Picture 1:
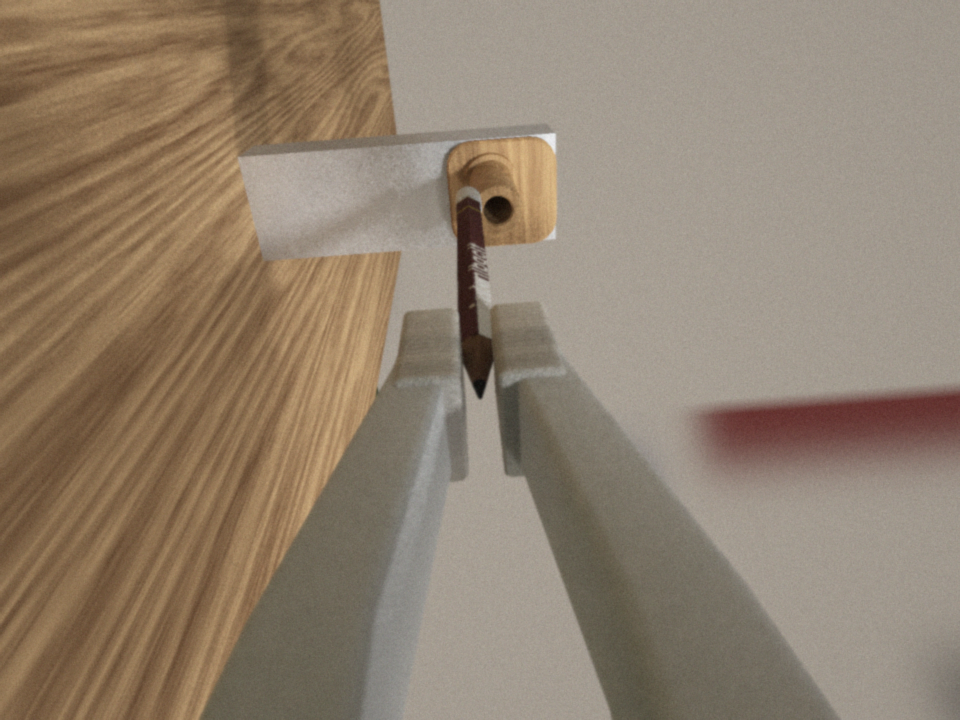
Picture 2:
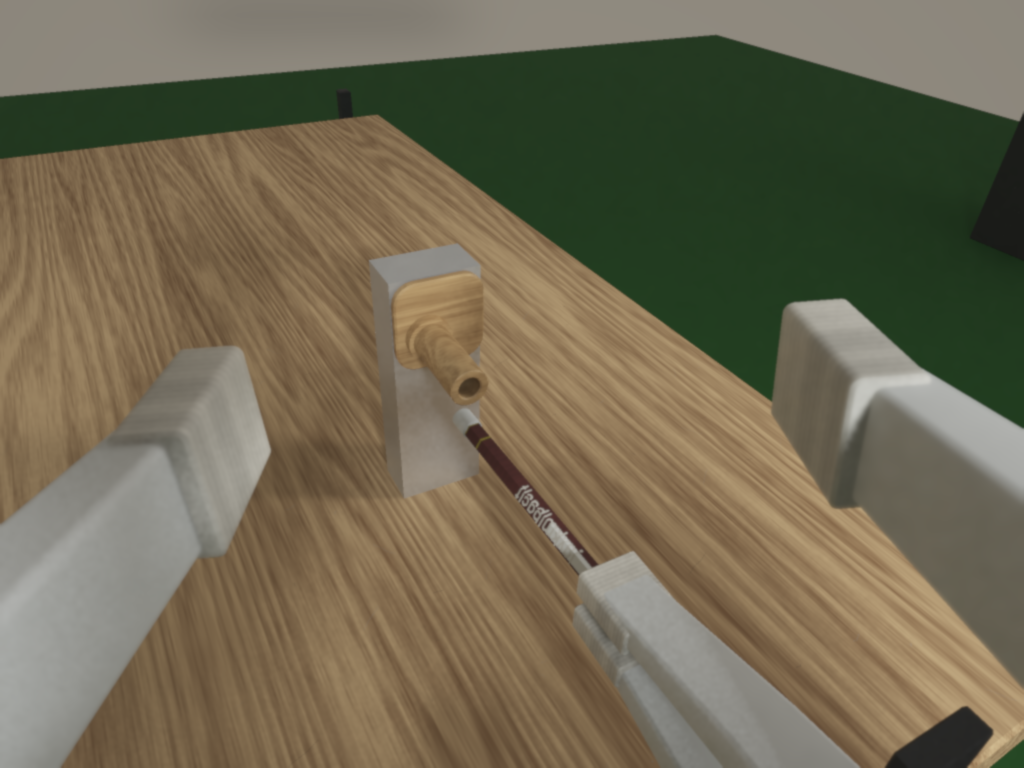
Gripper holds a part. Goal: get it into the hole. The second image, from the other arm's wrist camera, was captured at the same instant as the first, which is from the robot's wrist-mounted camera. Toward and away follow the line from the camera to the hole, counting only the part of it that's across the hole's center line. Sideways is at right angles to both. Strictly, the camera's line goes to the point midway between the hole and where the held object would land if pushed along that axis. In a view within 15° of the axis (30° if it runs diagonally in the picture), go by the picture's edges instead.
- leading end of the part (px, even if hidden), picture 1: [468, 198]
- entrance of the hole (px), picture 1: [497, 210]
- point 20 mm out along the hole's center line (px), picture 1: [502, 228]
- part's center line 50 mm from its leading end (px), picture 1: [471, 258]
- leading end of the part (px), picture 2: [460, 415]
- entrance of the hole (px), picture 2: [470, 388]
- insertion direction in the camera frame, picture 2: [-0.48, -0.53, 0.70]
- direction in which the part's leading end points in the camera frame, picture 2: [-0.51, -0.53, 0.68]
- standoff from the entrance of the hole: 3.1 mm
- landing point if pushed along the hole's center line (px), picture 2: [457, 411]
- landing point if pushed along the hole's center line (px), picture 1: [467, 195]
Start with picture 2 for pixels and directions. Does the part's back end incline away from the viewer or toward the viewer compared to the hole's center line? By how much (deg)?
away, 2 degrees
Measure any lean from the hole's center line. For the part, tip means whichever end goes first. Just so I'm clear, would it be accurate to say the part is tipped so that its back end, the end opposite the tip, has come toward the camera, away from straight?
No
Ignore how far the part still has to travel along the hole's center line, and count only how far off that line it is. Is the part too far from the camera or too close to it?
Too far from the camera, by 5.7 mm.
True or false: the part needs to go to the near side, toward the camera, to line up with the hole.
True
